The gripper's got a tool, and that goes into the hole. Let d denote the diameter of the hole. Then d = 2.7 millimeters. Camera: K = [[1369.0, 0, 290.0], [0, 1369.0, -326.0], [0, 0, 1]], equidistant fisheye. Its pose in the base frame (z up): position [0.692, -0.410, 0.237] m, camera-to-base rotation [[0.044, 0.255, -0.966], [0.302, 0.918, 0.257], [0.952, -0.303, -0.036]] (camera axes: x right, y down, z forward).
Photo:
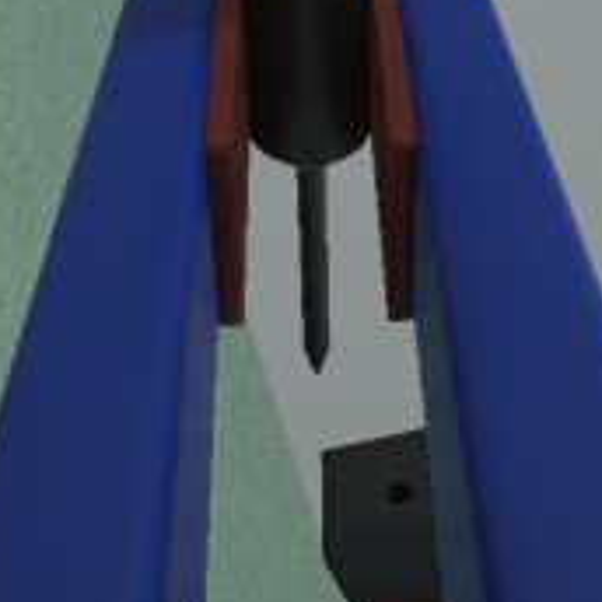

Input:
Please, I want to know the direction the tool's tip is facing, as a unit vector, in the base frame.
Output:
[-0.06, 0.96, -0.27]
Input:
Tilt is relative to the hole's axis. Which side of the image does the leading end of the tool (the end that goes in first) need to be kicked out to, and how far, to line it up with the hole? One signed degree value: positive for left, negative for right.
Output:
-15.0°
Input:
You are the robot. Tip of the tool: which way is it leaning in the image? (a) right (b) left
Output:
b
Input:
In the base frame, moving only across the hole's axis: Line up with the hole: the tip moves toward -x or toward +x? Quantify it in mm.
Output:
+x, 2.7 mm
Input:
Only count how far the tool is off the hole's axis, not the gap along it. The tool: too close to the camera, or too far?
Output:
Too far
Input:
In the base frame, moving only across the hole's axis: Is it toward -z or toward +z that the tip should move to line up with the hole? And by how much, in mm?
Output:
+z, 2.8 mm
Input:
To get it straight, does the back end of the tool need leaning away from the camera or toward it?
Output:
Away from the camera
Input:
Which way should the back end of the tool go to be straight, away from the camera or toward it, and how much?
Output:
Away from the camera, 6.9 degrees.
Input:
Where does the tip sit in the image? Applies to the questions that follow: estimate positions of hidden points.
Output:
(317, 374)
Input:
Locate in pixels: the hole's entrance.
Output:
(399, 493)
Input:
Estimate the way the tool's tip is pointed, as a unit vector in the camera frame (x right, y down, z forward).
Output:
[0.03, 0.95, 0.31]
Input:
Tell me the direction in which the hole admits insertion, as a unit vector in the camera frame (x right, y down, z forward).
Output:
[0.31, 0.92, 0.26]
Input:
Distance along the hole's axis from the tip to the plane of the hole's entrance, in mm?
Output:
15.7 mm
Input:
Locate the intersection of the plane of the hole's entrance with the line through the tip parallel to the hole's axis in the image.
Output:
(367, 480)
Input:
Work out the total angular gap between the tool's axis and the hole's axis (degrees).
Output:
16.4 deg
